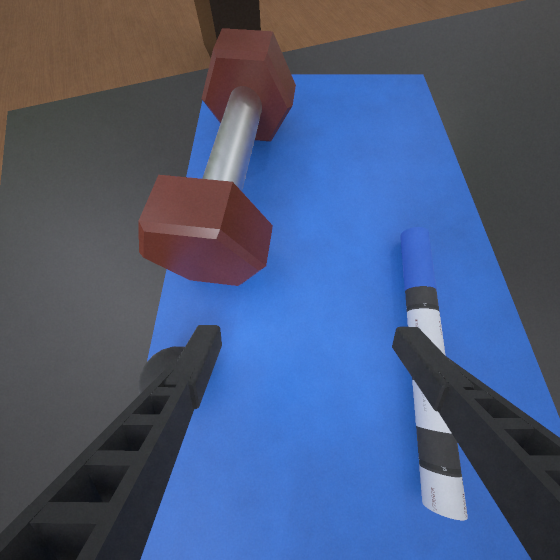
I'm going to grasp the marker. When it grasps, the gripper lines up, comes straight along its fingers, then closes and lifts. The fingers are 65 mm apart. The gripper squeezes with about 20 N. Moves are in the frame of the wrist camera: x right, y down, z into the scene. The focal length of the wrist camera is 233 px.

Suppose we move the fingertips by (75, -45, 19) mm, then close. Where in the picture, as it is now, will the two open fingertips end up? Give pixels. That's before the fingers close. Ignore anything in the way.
(394, 227) and (535, 228)

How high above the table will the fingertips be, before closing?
48 mm

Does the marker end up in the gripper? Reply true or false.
false

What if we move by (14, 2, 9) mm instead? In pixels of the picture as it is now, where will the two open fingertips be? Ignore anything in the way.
(259, 336) and (415, 337)

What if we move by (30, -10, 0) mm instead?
(300, 309) and (472, 310)

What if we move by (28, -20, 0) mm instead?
(296, 282) and (468, 283)

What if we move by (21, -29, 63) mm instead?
(278, 267) and (379, 268)

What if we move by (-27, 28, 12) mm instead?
(166, 393) and (316, 394)

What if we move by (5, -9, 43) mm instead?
(249, 300) and (365, 301)

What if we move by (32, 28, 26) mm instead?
(300, 380) and (433, 381)

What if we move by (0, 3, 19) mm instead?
(231, 331) and (373, 332)
